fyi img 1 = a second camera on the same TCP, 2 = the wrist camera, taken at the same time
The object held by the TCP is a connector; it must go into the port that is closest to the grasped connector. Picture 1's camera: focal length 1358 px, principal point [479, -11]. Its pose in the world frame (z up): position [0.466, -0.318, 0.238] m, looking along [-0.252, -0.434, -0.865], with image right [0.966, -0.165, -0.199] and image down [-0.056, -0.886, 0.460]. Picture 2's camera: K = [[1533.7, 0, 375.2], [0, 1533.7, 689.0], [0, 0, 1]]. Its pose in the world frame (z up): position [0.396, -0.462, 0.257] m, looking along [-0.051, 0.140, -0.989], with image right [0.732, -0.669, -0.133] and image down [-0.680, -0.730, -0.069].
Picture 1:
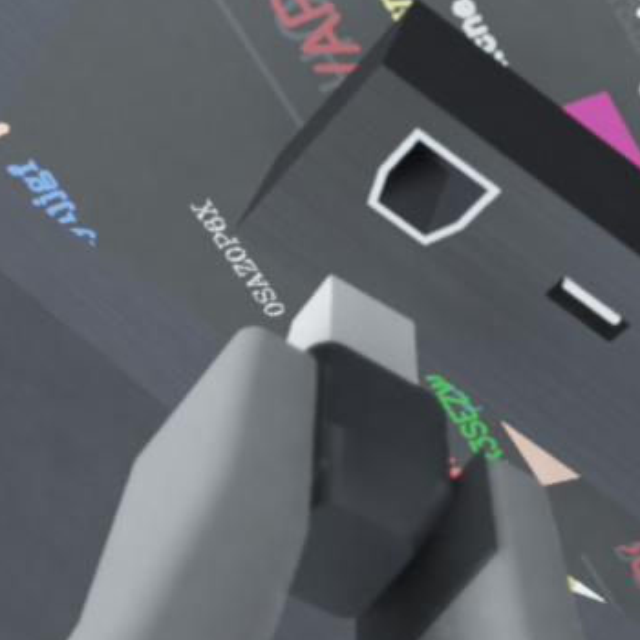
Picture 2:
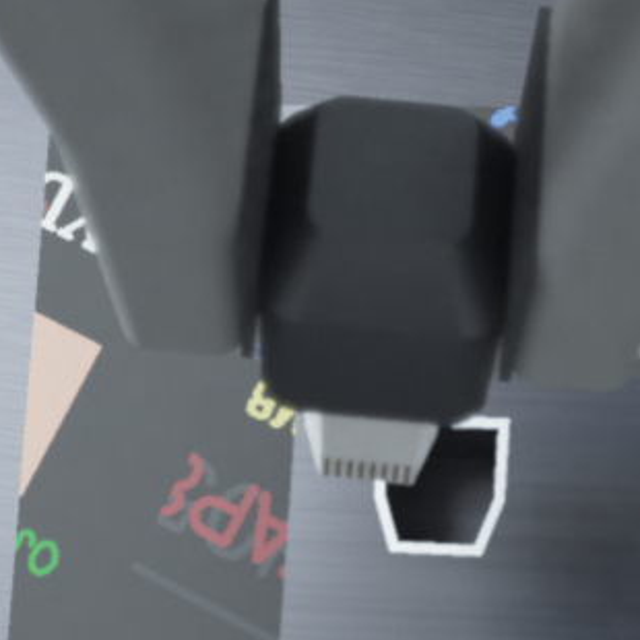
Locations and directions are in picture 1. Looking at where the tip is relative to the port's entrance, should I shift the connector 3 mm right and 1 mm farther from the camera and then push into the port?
No. Swing the connector's tail end 13° left and 12° farther from the camera, pivoting on its tip. Then make that move, and slide it straight in.
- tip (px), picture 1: [341, 335]
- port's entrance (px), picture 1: [427, 192]
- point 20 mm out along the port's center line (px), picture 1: [391, 283]
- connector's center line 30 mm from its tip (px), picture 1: [339, 514]
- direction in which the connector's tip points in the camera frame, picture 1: [-0.09, -0.36, 0.93]
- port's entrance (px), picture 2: [439, 484]
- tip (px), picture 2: [371, 417]
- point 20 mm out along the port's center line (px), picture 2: [421, 445]
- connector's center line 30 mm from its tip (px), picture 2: [389, 223]
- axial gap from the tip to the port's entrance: 32 mm
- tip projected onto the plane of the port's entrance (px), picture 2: [410, 487]
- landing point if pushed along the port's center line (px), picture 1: [406, 180]
